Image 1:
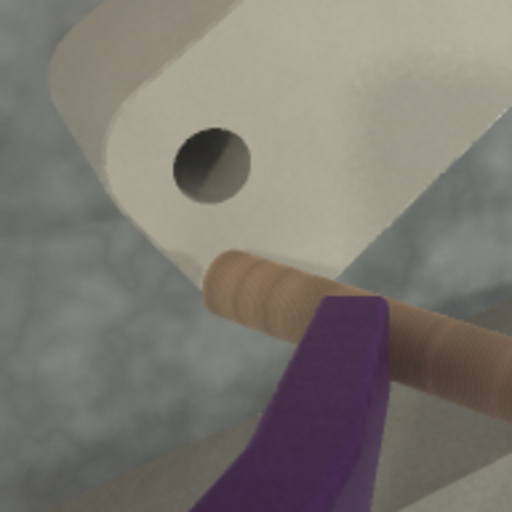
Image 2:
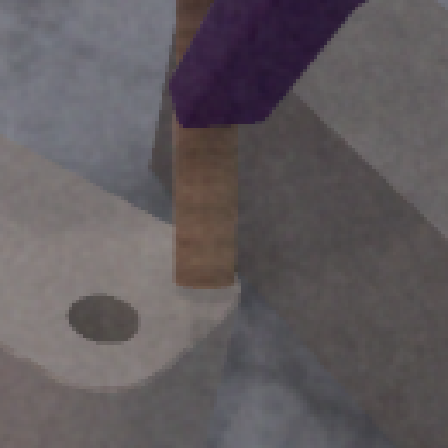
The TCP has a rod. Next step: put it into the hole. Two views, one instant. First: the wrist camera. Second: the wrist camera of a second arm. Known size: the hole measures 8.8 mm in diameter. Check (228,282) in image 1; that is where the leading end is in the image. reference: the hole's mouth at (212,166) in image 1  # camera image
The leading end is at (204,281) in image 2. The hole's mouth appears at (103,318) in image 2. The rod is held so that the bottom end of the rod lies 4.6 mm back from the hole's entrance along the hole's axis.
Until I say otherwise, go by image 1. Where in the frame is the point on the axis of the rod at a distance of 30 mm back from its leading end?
(440,355)
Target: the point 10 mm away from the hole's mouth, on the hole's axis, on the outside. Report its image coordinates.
(236,190)
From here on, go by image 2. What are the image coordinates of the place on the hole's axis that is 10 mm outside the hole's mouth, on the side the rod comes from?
(114,255)
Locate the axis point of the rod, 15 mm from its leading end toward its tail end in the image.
(205,159)
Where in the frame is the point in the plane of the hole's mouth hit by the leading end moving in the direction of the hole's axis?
(198,309)
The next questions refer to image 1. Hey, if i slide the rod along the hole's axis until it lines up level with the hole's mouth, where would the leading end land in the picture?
(217,268)
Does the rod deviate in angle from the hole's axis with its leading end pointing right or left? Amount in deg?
left, 26.9°
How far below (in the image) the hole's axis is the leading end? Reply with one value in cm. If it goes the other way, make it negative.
1.2
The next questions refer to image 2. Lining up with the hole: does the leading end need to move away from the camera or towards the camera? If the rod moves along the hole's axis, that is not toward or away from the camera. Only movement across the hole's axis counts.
towards
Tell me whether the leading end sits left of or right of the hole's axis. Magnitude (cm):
right, 1.1 cm
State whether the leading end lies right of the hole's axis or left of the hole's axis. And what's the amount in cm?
right, 1.1 cm
